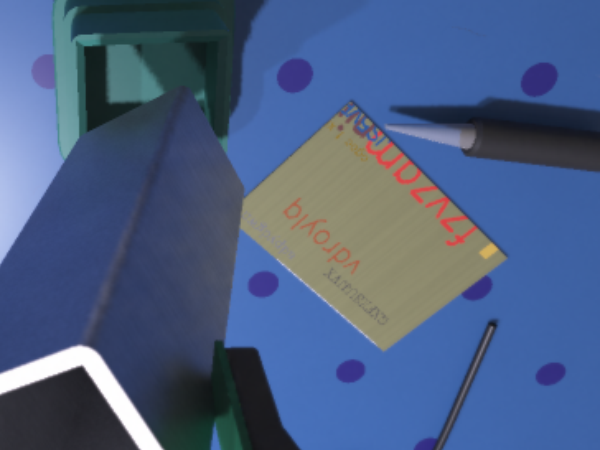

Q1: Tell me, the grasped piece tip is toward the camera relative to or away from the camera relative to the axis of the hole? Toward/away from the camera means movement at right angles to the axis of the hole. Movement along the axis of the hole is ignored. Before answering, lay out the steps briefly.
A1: Tip at (160, 166), hole at (151, 110)
Gap along the axis ≈ 15.7 mm
Pushed straight in, it lands at (154, 141)
Its miss has a component of 30.8 px away from the camera
Scale that way ≈ 3.78 px/mm
Offset = 30.8 / 3.78 = 8.1 mm
So: Away
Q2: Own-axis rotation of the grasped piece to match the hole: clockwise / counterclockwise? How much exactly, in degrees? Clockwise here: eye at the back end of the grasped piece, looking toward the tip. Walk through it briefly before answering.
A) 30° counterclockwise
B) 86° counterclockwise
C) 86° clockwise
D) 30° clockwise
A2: Across its tip, its midline runs from (128, 111) to (190, 218)
Matched to the hole, that would run from (161, 104) to (159, 223)
So it's rolled about 30° counterclockwise
So: D
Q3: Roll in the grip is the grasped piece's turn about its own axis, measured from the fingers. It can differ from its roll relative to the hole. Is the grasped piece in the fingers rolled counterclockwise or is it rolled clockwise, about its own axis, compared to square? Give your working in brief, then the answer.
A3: Across its tip, its midline runs from (128, 111) to (190, 218)
Square in the fingers, that would run from (163, 105) to (156, 223)
So it's rolled about 32° counterclockwise
So: Counterclockwise
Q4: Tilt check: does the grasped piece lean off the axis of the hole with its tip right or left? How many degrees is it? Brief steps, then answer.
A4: Tip at (160, 166)
50 mm back along its center line: (119, 278)
If it were straight, that would be at (186, 278)
The difference has a component of 64.8 px left
At about 5.61 px/mm, that's 64.8 / 5.61 = 11.6 mm
Its back end leans asin(11.6 / 50) = 13° that way, so its tip points right
So: Right, 13°
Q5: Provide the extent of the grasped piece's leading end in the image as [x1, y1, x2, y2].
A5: [73, 82, 248, 241]
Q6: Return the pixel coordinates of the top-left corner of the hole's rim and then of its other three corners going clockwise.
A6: (84, 48), (219, 43), (213, 168), (88, 172)
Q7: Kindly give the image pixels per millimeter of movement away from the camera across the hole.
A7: 3.9
